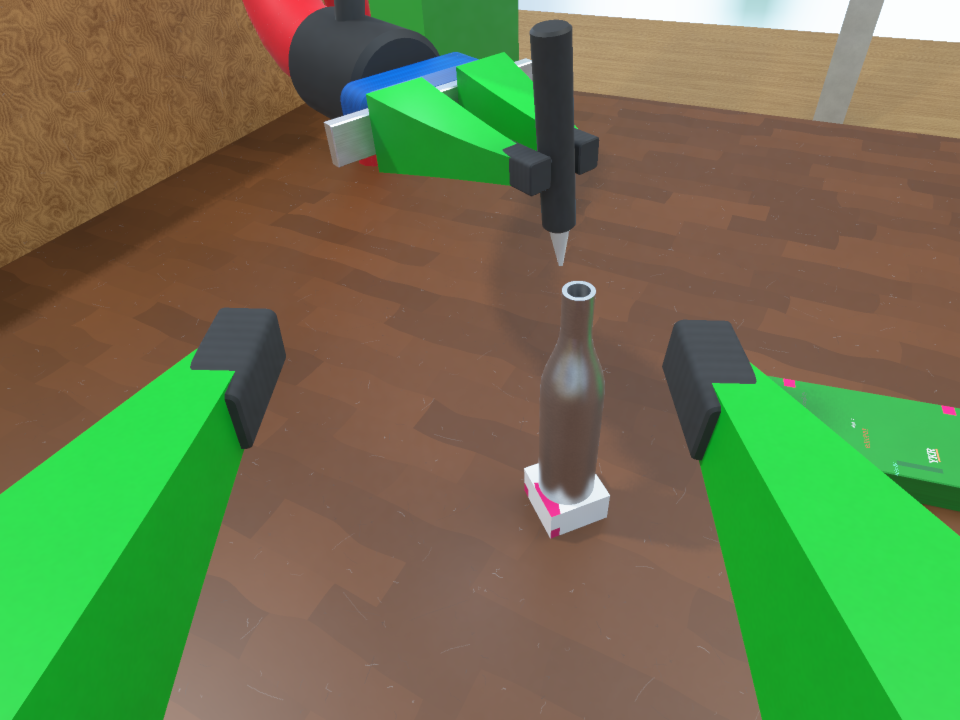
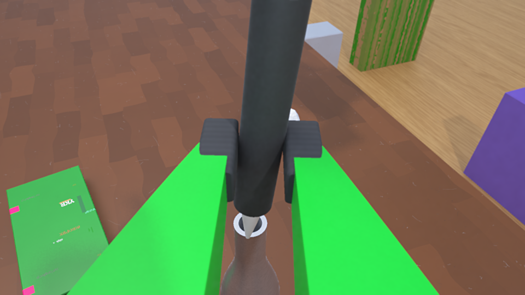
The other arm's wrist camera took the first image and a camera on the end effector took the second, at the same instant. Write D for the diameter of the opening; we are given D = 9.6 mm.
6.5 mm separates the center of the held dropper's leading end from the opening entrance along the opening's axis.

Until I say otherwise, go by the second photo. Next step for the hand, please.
Swing the held dropper's tail end 5 degrees left, pivoting on its tip. Shift the held dropper 0.10 cm right and 1.13 cm away from the camera. Then push it straight in.
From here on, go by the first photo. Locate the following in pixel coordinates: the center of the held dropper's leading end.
[560, 264]
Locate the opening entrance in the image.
[578, 290]
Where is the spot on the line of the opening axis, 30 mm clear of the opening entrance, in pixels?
[583, 224]
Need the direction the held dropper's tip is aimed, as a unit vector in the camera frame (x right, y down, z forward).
[0.13, 0.70, 0.70]
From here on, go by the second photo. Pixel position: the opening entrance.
[250, 222]
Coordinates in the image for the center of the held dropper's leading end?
[247, 236]
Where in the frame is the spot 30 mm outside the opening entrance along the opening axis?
[250, 169]
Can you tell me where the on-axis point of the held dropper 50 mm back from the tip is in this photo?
[262, 132]
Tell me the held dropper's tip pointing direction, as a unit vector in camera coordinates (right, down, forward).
[-0.11, 0.75, 0.65]
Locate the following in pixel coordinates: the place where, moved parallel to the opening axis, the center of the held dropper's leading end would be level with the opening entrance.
[247, 246]
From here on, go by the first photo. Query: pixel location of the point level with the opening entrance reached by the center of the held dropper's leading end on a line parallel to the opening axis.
[560, 278]
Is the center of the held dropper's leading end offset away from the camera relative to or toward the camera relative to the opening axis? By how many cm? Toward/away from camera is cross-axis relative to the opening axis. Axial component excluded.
away, 0.82 cm
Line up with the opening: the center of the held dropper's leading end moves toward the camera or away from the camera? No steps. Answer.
toward
